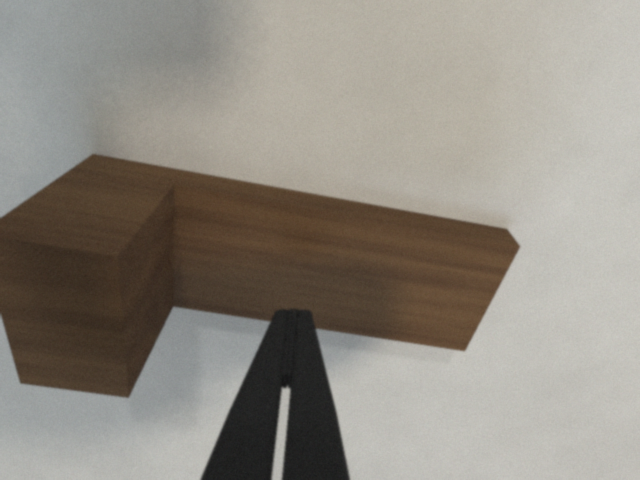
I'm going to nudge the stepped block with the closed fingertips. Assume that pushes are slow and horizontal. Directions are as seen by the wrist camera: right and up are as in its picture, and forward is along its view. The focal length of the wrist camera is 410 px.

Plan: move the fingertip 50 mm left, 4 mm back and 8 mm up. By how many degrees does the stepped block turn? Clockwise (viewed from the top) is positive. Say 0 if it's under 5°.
0

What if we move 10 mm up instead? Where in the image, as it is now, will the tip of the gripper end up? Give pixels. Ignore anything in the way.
(293, 282)

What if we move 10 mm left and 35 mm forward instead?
(272, 299)

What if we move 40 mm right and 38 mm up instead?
(426, 186)

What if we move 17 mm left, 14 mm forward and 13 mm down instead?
(246, 347)

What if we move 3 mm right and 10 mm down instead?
(304, 349)

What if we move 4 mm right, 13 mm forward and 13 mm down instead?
(307, 346)
